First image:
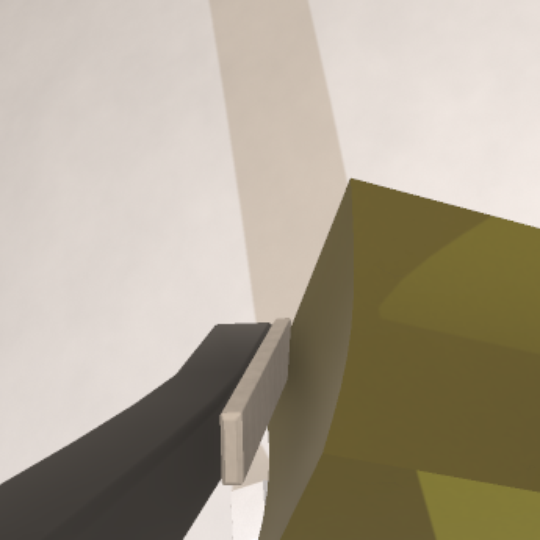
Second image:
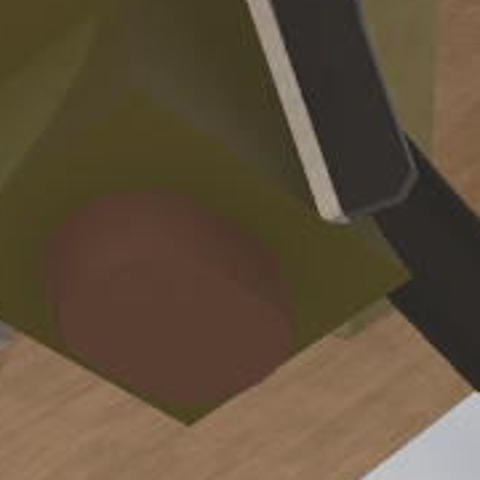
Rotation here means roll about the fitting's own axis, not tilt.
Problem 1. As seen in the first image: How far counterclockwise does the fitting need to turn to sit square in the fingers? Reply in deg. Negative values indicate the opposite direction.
21
